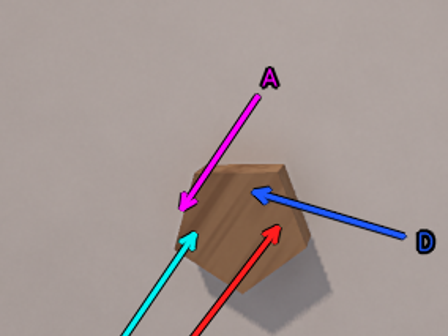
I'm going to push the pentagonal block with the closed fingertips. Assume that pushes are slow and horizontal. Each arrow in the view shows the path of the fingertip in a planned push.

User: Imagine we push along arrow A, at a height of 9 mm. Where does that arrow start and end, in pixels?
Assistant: From (257, 96) to (182, 208)

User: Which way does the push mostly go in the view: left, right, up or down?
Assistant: down

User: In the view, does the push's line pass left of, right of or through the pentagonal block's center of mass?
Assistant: Left of it

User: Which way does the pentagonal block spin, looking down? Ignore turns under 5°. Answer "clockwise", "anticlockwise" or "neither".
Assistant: anticlockwise
